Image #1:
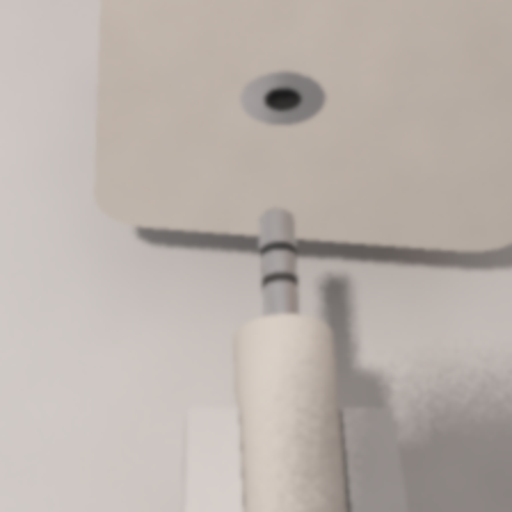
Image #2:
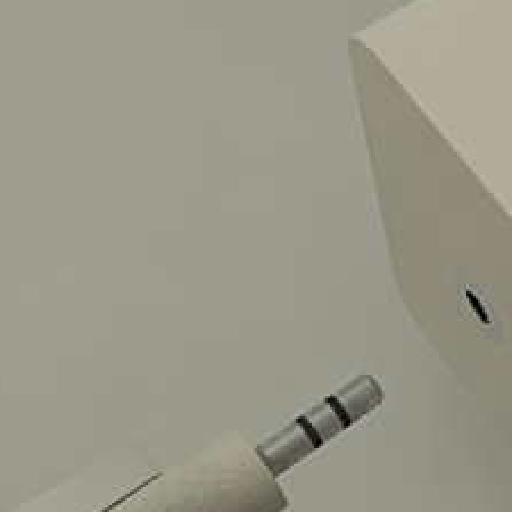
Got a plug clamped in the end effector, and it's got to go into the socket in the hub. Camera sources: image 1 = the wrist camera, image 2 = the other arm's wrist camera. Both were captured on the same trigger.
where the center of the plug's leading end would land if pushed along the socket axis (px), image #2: (479, 321)
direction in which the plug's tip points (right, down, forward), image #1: [0.03, -0.89, 0.46]
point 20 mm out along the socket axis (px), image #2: (306, 413)
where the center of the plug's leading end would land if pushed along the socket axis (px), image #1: (277, 116)
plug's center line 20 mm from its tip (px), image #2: (207, 503)

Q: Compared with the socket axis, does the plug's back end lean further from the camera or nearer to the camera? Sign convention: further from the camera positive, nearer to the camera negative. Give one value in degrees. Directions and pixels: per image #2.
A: -2
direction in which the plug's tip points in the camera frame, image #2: [0.77, -0.57, 0.27]
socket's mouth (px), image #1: (282, 99)

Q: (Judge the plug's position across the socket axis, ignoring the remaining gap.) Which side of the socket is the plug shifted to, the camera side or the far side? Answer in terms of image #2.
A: The far side, 3 mm.
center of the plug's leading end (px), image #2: (376, 385)
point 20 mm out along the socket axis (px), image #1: (280, 265)
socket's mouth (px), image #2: (478, 307)
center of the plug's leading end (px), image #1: (276, 215)

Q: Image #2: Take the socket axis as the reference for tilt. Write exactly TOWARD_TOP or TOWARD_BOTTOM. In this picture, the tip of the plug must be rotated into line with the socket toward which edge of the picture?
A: TOWARD_BOTTOM

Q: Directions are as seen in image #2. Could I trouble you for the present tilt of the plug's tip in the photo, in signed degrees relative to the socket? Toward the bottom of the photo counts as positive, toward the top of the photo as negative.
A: -3°

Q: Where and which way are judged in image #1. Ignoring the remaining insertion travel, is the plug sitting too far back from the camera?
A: Yes.

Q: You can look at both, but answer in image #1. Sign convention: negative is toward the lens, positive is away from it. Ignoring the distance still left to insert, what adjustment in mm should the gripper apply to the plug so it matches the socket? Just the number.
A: -3
